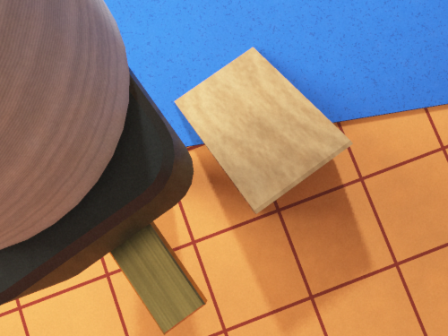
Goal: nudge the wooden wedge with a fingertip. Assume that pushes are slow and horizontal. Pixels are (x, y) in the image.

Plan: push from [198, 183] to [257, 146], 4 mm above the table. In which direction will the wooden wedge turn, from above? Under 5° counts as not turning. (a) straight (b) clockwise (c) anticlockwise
a

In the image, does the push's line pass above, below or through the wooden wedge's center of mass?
Through it

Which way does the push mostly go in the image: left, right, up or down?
right
